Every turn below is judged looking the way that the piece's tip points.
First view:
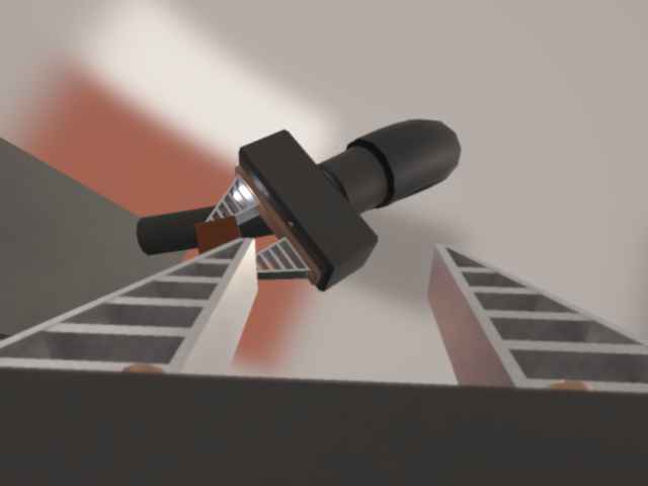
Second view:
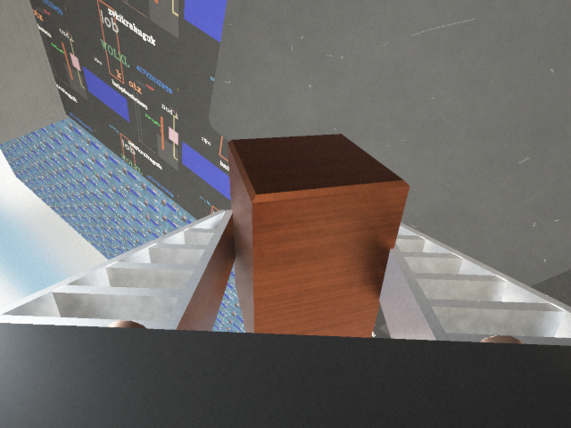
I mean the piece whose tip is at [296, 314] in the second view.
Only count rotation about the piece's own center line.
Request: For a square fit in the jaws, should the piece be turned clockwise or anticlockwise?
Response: Clockwise

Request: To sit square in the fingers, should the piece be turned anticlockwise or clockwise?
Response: Clockwise
